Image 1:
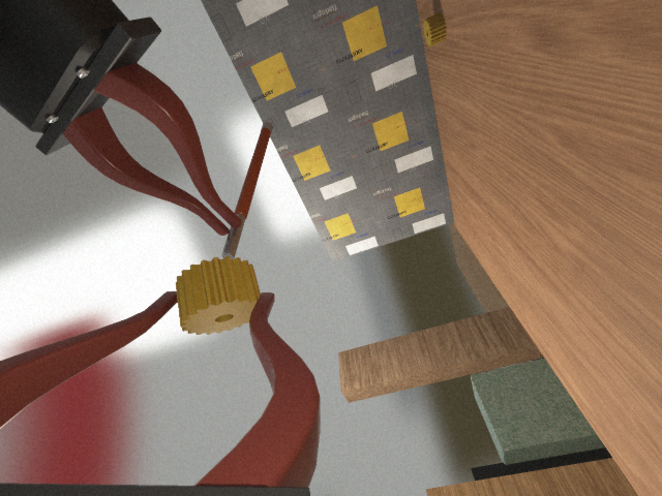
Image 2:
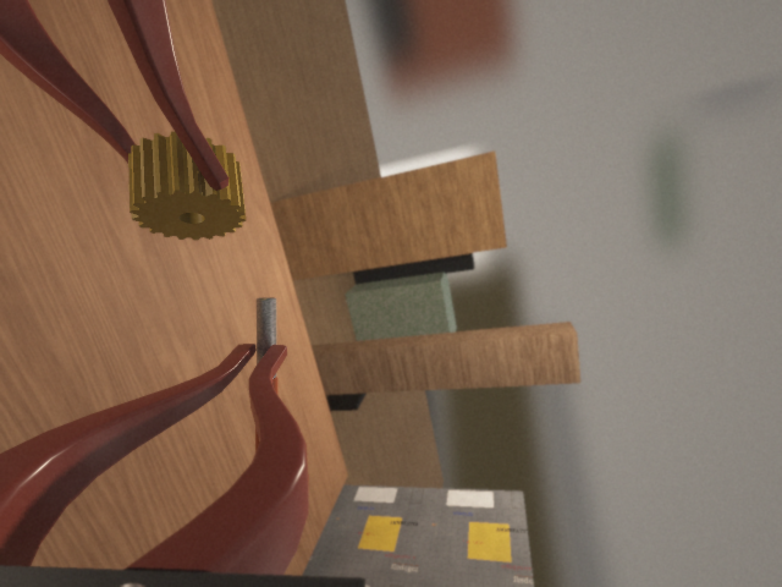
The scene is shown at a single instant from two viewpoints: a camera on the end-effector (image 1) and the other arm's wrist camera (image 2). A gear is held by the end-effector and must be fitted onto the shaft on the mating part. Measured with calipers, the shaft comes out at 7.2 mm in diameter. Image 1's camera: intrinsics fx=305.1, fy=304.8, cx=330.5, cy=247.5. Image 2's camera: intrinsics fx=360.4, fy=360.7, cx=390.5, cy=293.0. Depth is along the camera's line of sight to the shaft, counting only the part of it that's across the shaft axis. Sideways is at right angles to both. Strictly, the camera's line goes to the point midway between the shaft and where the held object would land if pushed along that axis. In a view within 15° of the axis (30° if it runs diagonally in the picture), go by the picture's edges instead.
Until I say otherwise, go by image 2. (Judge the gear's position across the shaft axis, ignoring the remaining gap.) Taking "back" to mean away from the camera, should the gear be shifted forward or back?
back

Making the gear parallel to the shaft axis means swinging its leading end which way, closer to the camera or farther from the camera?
Farther

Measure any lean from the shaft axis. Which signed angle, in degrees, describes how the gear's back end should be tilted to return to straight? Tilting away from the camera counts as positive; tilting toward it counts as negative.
-23.0°

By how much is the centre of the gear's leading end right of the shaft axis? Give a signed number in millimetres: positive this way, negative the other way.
-24

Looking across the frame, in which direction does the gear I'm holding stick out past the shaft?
To the left.

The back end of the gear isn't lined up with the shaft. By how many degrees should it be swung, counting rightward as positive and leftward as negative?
+4.3°

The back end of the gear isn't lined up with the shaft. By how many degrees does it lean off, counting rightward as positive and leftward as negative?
-4.3°

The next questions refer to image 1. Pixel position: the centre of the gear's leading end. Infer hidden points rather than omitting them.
[216, 277]

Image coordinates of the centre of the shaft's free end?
[227, 257]

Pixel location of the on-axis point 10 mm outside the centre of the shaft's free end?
[223, 271]

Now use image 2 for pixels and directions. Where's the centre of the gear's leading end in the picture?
[192, 218]

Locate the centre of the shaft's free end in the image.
[266, 297]

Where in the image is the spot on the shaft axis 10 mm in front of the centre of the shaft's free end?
[266, 271]

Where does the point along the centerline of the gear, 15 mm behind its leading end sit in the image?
[189, 178]

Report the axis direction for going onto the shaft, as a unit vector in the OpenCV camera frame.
[-0.03, 1.00, 0.09]

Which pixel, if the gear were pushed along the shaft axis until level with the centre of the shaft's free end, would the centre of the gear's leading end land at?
[193, 300]

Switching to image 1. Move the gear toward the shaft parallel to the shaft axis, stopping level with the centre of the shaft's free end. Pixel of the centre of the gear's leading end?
[231, 231]

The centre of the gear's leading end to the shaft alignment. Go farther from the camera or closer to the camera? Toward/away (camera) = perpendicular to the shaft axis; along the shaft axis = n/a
Farther
